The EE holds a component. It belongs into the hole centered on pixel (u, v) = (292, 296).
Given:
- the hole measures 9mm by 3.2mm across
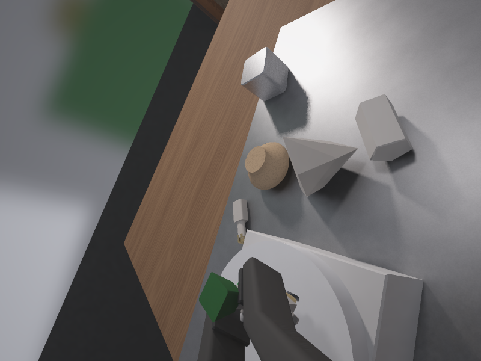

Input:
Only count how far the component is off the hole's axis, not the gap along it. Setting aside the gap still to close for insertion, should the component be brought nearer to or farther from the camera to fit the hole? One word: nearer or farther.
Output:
farther
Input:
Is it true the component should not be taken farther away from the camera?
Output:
No
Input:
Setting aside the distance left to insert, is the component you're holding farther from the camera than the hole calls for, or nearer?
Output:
Nearer
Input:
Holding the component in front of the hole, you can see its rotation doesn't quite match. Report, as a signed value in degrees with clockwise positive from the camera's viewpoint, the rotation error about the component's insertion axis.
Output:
+13 degrees
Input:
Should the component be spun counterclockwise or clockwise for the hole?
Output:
Counterclockwise
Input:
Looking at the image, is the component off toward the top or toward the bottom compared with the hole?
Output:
It's off toward the bottom of the image.
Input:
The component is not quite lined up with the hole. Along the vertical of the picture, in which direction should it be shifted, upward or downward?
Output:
Upward
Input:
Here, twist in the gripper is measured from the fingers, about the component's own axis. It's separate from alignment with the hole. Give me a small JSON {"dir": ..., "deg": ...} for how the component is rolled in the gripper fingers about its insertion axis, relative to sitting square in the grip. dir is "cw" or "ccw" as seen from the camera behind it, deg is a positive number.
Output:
{"dir": "ccw", "deg": 22}
